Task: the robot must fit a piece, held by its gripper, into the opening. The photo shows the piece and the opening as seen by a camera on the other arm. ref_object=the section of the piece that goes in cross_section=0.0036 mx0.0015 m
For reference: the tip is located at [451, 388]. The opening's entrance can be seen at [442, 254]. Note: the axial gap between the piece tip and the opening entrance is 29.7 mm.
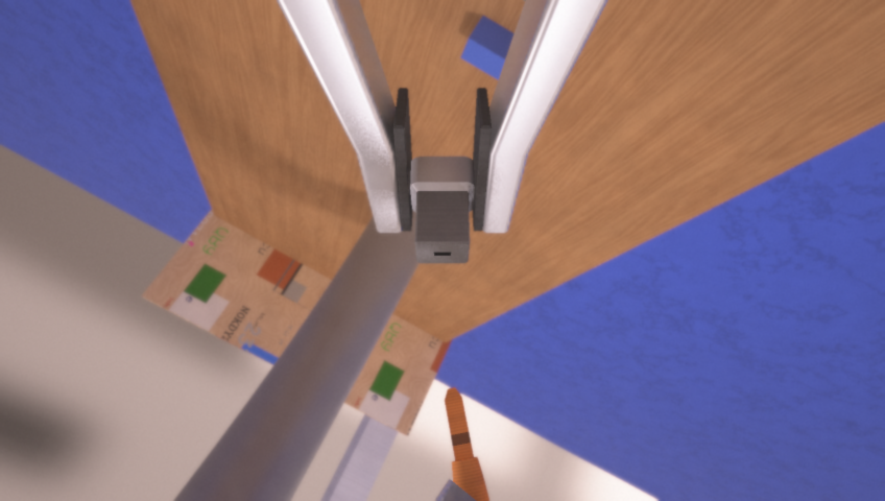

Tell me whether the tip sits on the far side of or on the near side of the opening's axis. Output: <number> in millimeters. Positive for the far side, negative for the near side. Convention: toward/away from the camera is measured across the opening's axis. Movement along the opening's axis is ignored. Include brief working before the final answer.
Tip at [451, 388], opening at [442, 254]
Gap along the axis ≈ 29.7 mm
Pushed straight in, it lands at [450, 253]
Its miss has a component of 0.9 px to the near side
Scale that way ≈ 2.14 px/mm
Offset = 0.9 / 2.14 = 0.4 mm
Answer: -0.4
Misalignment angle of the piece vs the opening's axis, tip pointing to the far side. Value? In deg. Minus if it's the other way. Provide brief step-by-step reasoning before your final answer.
If it were straight, the piece would be seen about 77° from end-on
It's seen about 85° from end-on
Its back end leans 85 - 77 = 8° to the far side, so its tip points to the near side
Answer: -8
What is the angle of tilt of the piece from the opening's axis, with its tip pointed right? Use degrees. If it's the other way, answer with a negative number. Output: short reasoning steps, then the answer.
Tip at [451, 388]
10 mm back along its center line: [461, 443]
If it were straight, that would be at [451, 443]
The difference has a component of 10.0 px right
At about 5.44 px/mm, that's 10.0 / 5.44 = 1.8 mm
Its back end leans asin(1.8 / 10) = 10° that way, so its tip points left
Answer: -10
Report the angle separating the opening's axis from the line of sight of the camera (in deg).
61
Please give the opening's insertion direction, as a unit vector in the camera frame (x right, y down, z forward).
[0.00, -0.87, 0.48]
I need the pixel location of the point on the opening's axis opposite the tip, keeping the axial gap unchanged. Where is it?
[442, 388]
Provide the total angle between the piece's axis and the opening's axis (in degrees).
13
